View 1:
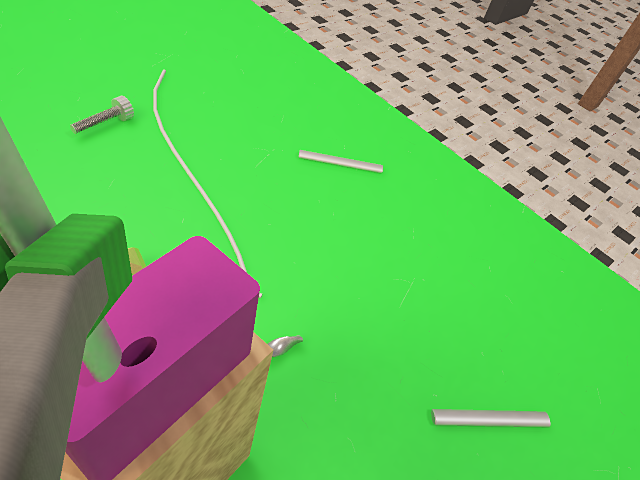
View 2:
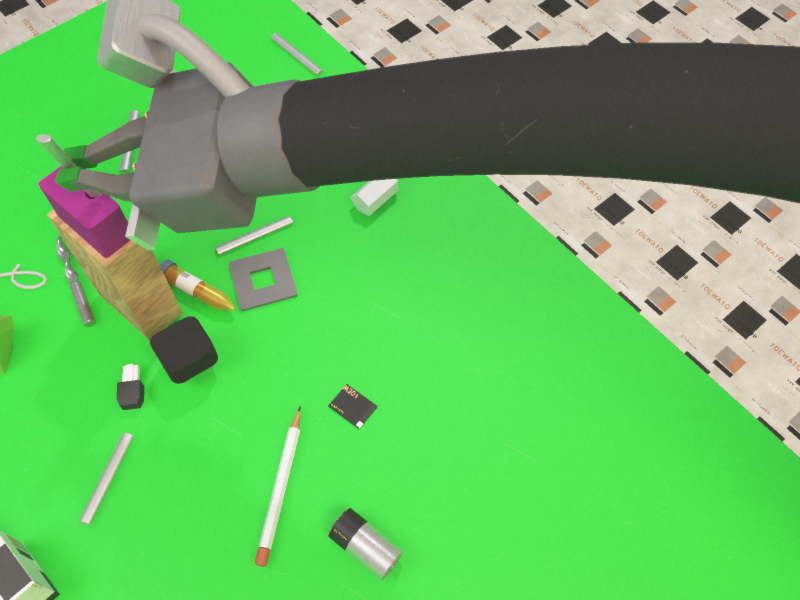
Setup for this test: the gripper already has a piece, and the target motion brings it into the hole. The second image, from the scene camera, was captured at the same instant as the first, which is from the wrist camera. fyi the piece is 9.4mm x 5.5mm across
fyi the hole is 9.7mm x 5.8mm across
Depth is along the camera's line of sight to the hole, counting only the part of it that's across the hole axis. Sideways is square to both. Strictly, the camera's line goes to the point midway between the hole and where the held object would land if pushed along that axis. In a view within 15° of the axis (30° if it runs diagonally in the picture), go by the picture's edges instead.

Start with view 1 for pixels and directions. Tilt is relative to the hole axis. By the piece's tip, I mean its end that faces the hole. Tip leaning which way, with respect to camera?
Toward the camera.
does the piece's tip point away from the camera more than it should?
no
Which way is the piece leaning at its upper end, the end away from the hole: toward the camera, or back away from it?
Back away from it
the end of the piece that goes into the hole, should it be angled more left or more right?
left
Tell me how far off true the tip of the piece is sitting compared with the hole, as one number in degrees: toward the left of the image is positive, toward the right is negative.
-7°
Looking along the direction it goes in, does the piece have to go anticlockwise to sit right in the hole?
No
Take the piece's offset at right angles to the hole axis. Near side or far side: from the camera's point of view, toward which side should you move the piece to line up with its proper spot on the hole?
Far side
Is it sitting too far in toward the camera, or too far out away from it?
Too far in toward the camera
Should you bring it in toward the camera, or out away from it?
Out away from it
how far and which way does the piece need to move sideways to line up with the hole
7 mm right
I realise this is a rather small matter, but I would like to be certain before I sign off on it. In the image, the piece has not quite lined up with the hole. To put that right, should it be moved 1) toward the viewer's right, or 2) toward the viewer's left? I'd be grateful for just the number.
1
